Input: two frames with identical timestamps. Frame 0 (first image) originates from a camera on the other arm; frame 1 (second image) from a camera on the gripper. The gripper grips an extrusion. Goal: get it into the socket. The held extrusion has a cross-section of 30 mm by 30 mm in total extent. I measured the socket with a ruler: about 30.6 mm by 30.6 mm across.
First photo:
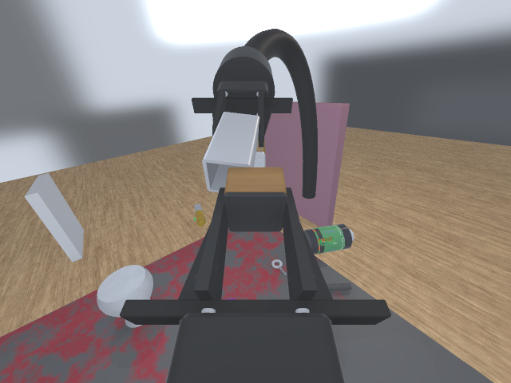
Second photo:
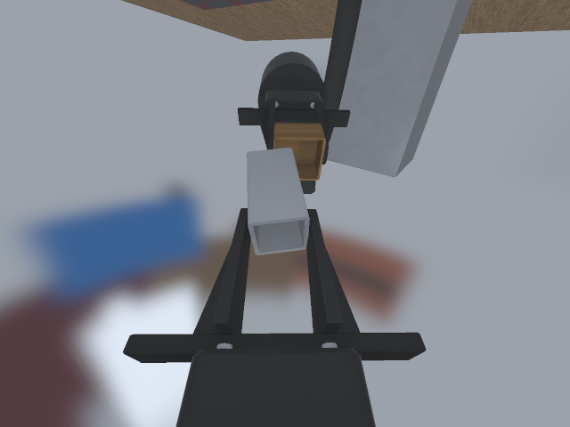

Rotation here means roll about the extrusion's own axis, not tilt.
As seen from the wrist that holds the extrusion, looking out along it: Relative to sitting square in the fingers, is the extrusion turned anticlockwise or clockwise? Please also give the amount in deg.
anticlockwise, 4°
